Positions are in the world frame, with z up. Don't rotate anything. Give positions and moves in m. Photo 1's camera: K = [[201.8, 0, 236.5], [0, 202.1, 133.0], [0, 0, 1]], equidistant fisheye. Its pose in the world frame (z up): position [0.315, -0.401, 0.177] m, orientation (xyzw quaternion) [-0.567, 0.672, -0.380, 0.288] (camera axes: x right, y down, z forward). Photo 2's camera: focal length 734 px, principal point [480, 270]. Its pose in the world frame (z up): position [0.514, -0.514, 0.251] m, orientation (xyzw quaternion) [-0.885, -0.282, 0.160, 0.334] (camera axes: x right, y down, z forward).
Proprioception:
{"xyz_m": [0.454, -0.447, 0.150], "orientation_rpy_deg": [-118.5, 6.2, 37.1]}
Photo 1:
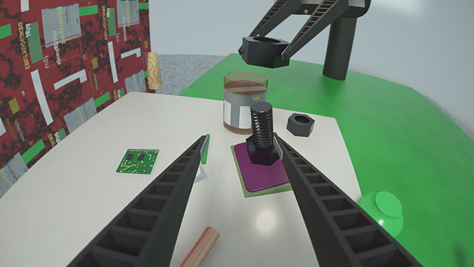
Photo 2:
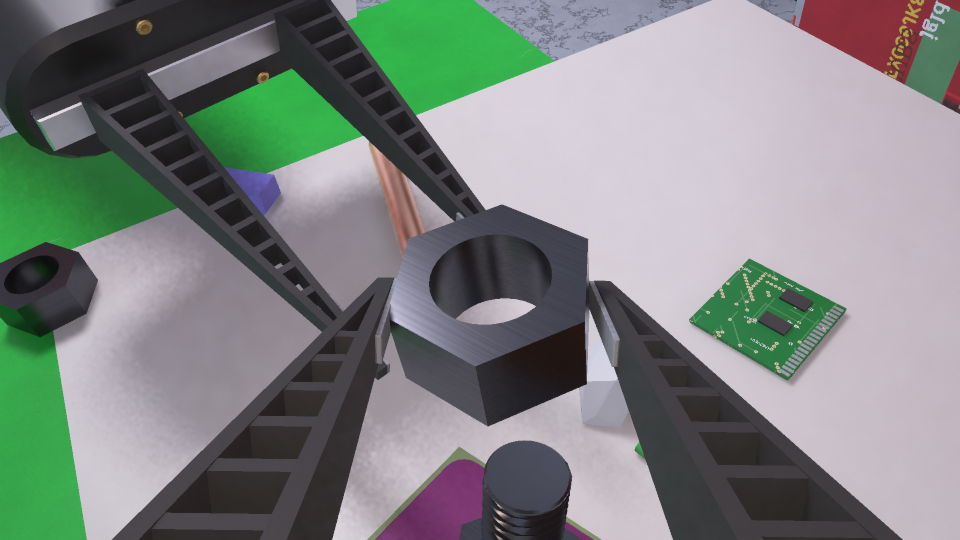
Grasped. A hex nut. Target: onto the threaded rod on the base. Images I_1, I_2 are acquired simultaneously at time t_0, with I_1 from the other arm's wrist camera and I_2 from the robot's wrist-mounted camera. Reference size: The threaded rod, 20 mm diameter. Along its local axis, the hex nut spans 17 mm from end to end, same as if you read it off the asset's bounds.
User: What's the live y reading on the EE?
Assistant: -0.447 m
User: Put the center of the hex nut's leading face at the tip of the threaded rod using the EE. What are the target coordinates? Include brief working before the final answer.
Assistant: Now at [0.454, -0.447, 0.150]
Move by [0.006, -0.003, -0.041]
x: 0.454 + 0.006 = 0.460
y: -0.447 - 0.003 = -0.450
z: 0.150 - 0.041 = 0.109
=> [0.460, -0.450, 0.109]
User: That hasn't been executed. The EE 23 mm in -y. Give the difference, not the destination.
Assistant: [0.000, -0.023, 0.000]
